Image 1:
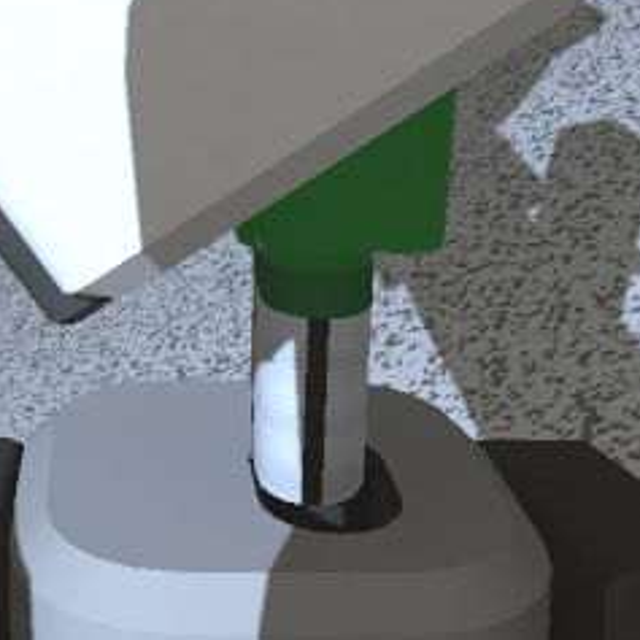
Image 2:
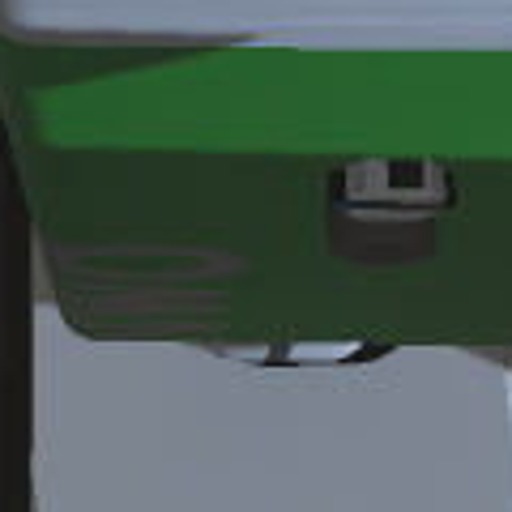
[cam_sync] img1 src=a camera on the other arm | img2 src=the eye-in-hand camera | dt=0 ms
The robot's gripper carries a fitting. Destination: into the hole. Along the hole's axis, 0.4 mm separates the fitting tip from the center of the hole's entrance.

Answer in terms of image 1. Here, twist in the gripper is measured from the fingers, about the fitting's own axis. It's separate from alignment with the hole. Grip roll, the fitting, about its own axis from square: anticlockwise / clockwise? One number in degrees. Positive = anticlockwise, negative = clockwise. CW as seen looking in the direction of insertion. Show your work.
Across its tip, its midline runs from (254, 458) to (353, 459)
Square in the fingers, that would run from (254, 458) to (353, 459)
So it's rolled about 0°
=> 0
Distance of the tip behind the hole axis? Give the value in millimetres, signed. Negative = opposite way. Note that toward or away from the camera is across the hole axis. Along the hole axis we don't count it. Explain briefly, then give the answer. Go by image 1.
Tip at (303, 458), hole at (322, 478)
Gap along the axis ≈ 0.4 mm
Pushed straight in, it lands at (303, 466)
Its miss has a component of 11.3 px away from the viewer
Scale that way ≈ 9.15 px/mm
Offset = 11.3 / 9.15 = 1.2 mm
=> 1.2
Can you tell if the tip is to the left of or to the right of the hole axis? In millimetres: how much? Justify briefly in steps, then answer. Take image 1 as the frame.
Tip at (303, 458), hole at (322, 478)
Gap along the axis ≈ 0.4 mm
Pushed straight in, it lands at (303, 466)
Its miss has a component of 19.5 px to the left
Scale that way ≈ 20.48 px/mm
Offset = 19.5 / 20.48 = 1.0 mm
=> 1.0 mm left
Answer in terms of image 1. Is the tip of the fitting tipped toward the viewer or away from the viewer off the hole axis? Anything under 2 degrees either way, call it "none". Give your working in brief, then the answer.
If it were straight, the fitting would be seen about 65° from end-on
It's seen about 61° from end-on
Its back end leans 65 - 61 = 4° toward the viewer, so its tip points away from the viewer
=> away
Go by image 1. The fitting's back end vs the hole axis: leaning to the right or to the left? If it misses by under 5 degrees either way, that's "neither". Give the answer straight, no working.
neither
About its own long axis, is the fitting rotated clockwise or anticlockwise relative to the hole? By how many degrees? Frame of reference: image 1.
1 degree clockwise
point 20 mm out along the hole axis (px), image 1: (334, 76)
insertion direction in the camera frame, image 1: [0.00, 0.99, 0.16]
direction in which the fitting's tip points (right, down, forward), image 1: [0.00, 0.97, 0.23]
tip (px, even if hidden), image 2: (276, 299)
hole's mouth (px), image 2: (305, 282)
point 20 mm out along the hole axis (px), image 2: (312, 171)
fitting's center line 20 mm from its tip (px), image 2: (313, 190)
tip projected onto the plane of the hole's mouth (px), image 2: (276, 300)
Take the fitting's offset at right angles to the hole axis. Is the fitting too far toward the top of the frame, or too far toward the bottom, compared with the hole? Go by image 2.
Too far toward the bottom
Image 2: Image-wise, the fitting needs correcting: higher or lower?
Higher
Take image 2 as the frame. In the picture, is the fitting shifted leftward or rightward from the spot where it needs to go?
It's shifted leftward.
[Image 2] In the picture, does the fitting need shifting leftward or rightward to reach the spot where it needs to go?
It needs shifting rightward.
